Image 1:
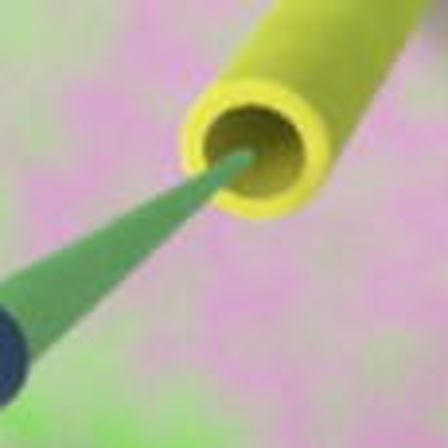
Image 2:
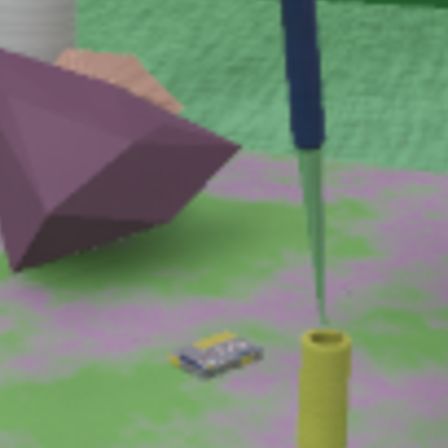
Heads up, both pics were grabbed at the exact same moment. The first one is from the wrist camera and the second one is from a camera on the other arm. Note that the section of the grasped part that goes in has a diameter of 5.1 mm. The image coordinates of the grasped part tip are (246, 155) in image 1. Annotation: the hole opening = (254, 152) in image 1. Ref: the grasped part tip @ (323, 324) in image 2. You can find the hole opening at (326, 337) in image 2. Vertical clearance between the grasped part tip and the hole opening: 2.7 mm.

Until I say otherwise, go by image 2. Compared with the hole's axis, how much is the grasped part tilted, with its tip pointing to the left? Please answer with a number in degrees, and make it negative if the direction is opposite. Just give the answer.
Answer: -7
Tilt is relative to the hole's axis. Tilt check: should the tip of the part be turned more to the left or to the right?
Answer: left
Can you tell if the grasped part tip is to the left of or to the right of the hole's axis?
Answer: Left
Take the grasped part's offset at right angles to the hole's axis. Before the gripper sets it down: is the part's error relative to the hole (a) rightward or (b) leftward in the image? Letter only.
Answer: b
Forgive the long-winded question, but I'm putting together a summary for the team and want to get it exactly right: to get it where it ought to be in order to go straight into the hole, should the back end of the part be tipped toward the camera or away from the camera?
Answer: Away
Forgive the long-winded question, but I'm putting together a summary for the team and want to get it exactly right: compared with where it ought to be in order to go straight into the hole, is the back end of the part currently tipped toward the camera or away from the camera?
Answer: Toward
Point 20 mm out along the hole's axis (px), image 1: (172, 272)
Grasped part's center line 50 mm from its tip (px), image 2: (305, 90)
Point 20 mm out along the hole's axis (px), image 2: (332, 244)
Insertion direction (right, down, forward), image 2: [-0.02, 0.95, 0.31]
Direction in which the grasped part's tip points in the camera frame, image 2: [0.10, 0.92, 0.38]
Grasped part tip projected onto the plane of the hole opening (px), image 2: (323, 337)
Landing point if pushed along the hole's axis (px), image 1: (256, 141)
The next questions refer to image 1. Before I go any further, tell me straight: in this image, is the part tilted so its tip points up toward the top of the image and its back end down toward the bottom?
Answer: No
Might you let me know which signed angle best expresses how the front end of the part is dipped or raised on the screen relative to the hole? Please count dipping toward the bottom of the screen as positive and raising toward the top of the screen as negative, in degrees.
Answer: +6°
